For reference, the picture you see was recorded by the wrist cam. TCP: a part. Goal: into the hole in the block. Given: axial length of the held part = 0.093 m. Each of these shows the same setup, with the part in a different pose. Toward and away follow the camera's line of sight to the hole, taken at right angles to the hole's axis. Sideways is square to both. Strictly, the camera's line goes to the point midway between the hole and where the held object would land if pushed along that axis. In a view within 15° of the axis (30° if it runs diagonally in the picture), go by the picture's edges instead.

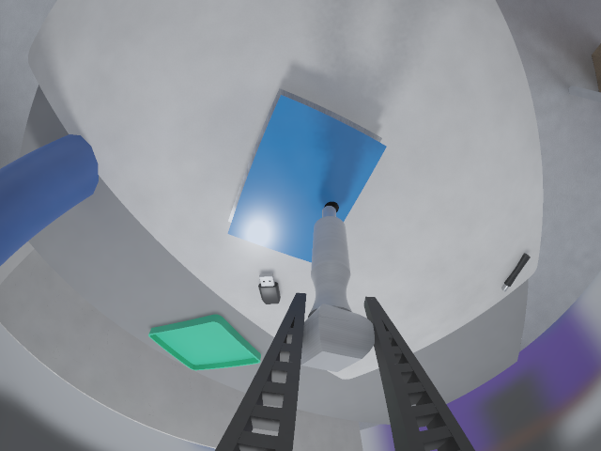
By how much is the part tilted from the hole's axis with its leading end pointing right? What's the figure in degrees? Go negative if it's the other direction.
+8

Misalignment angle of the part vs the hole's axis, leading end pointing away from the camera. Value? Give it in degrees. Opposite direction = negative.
-4

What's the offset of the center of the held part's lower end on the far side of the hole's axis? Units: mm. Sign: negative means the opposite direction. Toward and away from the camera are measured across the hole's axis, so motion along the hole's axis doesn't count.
+1
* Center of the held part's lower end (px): [329, 210]
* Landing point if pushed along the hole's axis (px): [328, 210]

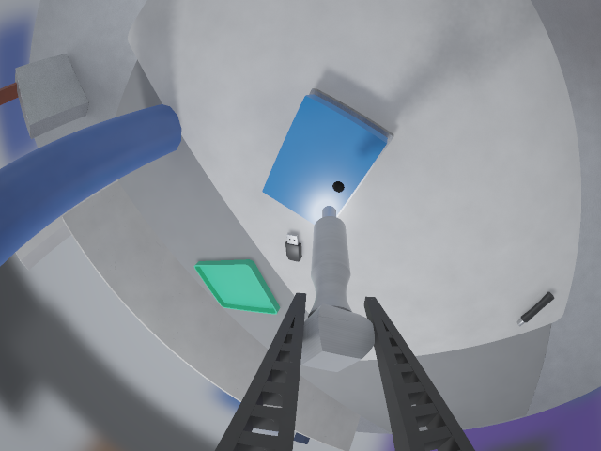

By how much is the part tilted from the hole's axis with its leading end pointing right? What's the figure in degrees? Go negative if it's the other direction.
-16

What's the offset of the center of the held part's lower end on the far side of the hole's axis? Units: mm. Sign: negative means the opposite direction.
-3
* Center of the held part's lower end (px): [329, 210]
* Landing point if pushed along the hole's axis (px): [342, 185]
